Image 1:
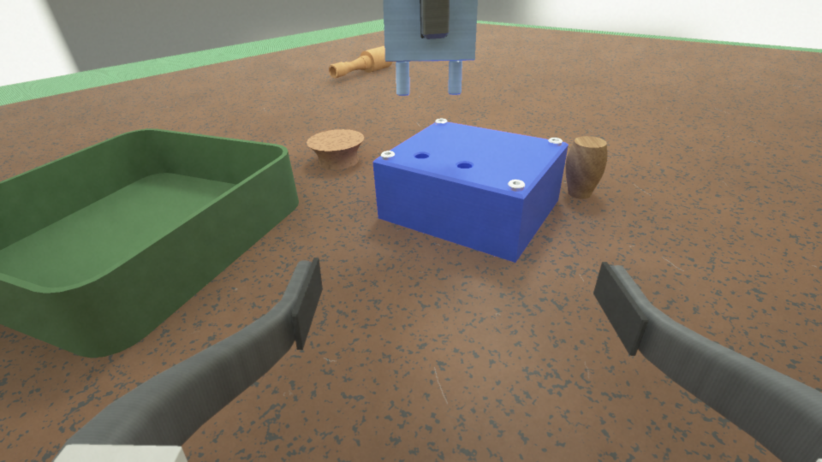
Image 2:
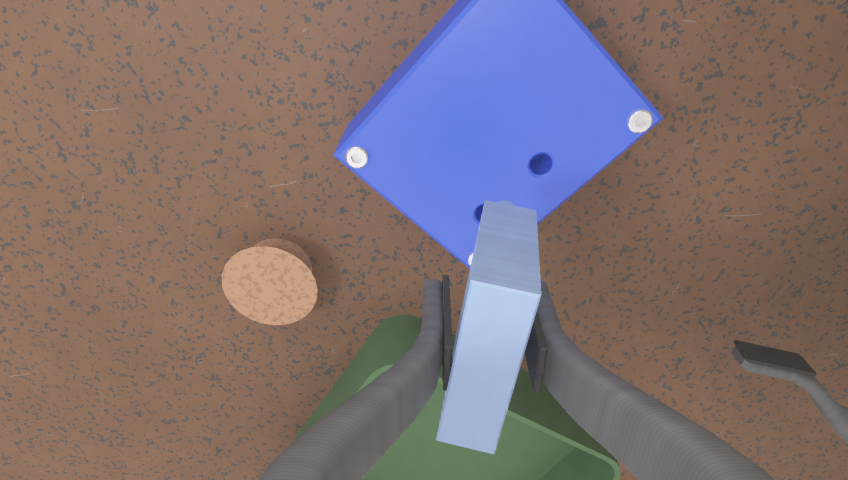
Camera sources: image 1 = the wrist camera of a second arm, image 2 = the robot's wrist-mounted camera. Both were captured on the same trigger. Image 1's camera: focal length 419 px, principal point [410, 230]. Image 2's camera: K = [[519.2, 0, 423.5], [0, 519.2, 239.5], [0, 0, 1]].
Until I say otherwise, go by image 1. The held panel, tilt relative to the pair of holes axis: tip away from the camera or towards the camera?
towards
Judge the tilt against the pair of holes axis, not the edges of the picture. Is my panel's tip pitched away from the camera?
No.
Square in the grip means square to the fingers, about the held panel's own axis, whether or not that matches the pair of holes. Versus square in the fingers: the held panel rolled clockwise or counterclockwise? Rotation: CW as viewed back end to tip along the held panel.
clockwise
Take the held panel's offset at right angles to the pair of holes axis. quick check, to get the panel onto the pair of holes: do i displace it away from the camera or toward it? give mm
toward the camera, 7 mm
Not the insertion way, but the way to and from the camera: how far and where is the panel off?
7 mm too far from the camera
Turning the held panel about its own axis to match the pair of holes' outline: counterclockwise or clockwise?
clockwise
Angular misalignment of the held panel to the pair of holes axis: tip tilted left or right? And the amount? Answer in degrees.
1° left
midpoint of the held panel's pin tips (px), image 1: [428, 94]
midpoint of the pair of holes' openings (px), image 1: [442, 159]
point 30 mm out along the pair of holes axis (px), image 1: [442, 96]
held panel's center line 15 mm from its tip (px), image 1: [429, 58]
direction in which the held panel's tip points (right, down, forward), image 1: [0.01, 0.91, 0.42]
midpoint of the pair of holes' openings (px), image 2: [513, 190]
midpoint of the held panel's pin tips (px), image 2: [496, 249]
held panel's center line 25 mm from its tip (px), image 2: [491, 298]
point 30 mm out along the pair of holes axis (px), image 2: [528, 236]
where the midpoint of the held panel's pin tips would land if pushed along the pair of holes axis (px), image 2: [486, 203]
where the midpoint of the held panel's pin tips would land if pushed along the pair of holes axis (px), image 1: [429, 154]
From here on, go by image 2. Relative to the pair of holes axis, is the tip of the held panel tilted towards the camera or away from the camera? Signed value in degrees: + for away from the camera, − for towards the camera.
+6
